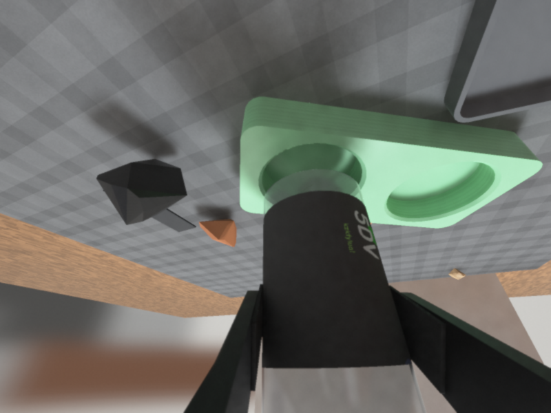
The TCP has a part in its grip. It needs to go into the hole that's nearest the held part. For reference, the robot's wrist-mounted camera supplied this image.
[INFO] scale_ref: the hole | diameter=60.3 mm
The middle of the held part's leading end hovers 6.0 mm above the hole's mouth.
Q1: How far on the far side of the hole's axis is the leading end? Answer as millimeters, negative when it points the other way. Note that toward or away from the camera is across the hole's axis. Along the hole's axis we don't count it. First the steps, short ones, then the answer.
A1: Leading end at (310, 199), hole at (311, 184)
Gap along the axis ≈ 6.0 mm
Pushed straight in, it lands at (310, 192)
Its miss has a component of 7.5 px away from the camera
Scale that way ≈ 0.99 px/mm
Offset = 7.5 / 0.99 = 7.6 mm
Answer: +7.6
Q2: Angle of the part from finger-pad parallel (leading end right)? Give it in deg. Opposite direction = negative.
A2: -2
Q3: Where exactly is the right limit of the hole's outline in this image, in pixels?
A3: (362, 179)
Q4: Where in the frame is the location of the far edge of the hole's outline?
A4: (313, 210)
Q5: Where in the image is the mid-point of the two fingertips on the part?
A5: (324, 307)
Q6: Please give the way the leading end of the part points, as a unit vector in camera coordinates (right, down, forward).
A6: [-0.03, -0.83, 0.56]
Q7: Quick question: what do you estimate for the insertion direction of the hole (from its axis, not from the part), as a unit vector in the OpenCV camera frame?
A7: [0.01, -0.83, 0.56]
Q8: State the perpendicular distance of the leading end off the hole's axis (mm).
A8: 7.6 mm
